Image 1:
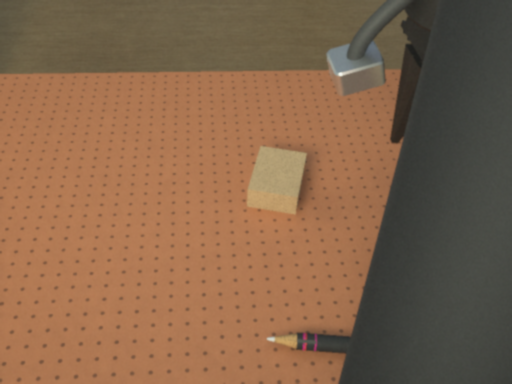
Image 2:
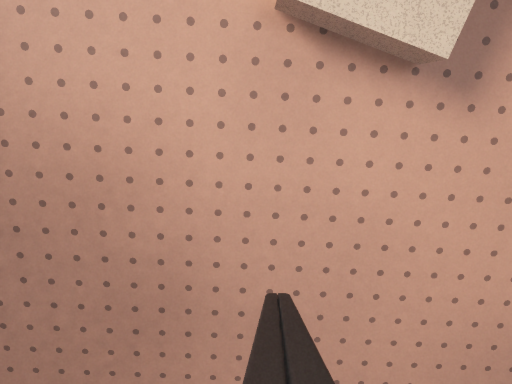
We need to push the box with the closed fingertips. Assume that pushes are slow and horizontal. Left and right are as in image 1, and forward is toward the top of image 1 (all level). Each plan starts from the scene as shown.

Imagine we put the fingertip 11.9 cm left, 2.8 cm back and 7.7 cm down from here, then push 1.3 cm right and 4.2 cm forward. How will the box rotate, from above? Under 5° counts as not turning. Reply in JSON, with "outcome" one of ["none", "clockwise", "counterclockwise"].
{"outcome": "none"}

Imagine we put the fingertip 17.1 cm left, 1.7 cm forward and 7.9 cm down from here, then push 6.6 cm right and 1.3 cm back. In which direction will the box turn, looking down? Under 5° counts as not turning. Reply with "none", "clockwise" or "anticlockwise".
anticlockwise

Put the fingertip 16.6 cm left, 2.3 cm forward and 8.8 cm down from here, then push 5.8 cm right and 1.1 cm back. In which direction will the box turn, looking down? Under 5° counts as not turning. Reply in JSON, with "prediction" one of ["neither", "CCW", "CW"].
{"prediction": "CCW"}
